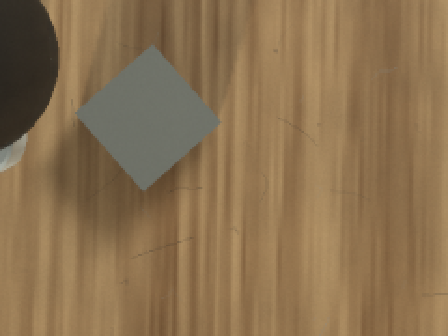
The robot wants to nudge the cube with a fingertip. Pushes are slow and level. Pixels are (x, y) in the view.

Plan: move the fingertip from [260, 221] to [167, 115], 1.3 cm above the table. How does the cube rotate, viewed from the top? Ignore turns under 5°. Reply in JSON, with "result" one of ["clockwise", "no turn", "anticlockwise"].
{"result": "anticlockwise"}
